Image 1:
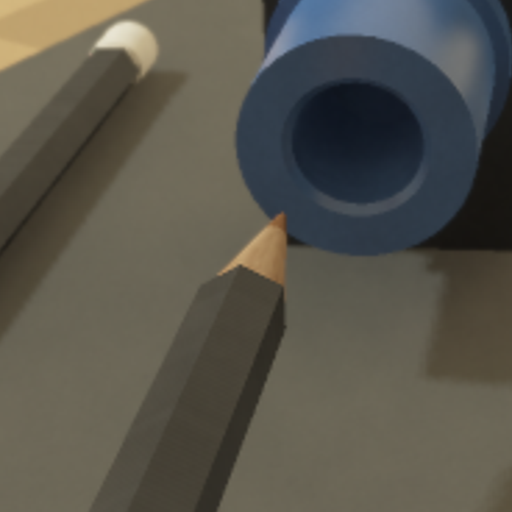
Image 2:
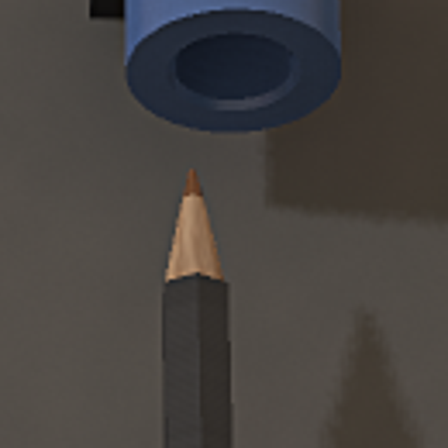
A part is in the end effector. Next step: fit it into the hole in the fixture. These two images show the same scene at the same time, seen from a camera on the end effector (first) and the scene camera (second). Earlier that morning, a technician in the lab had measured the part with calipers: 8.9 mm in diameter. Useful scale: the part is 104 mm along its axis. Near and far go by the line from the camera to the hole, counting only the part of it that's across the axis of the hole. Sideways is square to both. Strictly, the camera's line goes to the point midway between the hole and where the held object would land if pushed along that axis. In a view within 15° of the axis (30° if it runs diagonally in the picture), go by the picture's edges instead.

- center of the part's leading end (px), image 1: (282, 217)
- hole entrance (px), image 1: (356, 147)
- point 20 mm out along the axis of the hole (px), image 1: (323, 235)
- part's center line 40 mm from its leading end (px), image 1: (178, 457)
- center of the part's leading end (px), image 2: (192, 171)
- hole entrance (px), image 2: (233, 72)
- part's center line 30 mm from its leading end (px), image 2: (196, 381)
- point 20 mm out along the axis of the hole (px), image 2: (237, 205)
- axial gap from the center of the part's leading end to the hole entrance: 14.5 mm
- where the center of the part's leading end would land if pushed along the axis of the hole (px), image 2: (190, 75)
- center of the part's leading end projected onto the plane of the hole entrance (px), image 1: (309, 155)
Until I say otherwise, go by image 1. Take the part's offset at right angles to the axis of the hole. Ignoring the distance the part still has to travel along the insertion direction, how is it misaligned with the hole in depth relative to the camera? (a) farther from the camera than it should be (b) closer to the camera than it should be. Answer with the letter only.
a
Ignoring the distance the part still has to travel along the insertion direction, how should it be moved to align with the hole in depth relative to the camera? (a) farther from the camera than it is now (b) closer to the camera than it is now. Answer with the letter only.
b
